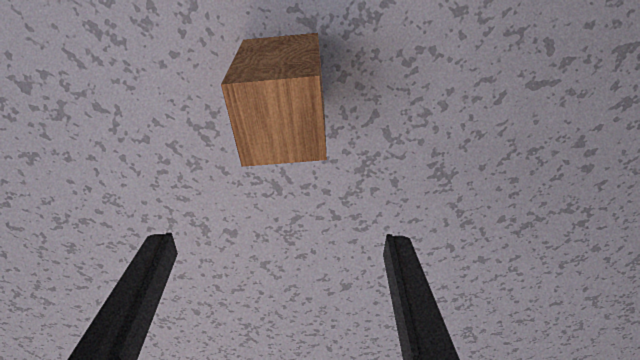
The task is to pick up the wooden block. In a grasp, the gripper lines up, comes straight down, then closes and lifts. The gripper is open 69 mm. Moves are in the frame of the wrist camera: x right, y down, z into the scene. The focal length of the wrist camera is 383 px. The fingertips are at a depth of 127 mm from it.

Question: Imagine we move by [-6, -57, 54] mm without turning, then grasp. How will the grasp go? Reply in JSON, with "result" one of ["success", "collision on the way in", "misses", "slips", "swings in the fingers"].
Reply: {"result": "success"}

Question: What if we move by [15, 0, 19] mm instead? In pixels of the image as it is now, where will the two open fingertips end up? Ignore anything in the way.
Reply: [234, 234] and [415, 235]

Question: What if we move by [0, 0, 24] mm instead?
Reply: [198, 232] and [374, 233]

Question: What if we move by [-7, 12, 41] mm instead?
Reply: [195, 255] and [353, 256]

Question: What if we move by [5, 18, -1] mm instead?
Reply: [189, 299] and [400, 300]

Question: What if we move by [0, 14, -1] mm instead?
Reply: [174, 286] and [384, 287]

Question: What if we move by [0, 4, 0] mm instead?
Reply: [175, 253] and [384, 255]

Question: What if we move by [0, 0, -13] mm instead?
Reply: [158, 249] and [391, 251]
